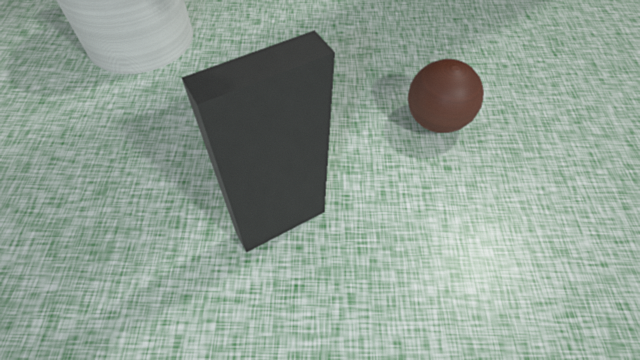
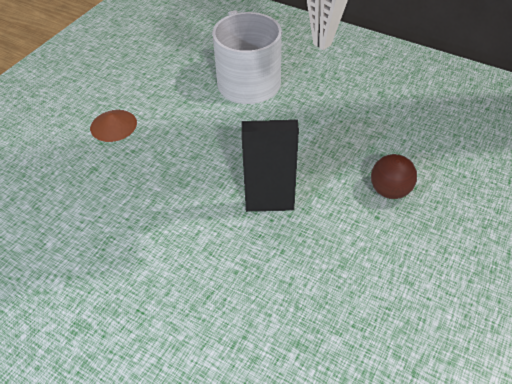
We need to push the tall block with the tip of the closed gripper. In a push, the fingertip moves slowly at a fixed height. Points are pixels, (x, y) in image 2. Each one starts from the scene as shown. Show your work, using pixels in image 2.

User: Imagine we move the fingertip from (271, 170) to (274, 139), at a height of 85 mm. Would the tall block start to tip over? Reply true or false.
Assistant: Center of mass: (269, 169)
The push is 85 mm up, and the edge of the base is 7 mm past the center of mass.
Tipping takes table friction over about 0.1, and most tables have more.
Answer: true

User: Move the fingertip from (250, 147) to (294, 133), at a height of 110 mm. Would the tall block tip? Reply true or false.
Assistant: Center of mass: (269, 169)
The push is 110 mm up, and the edge of the base is 8 mm past the center of mass.
Tipping takes table friction over about 0.1, and most tables have more.
Answer: true
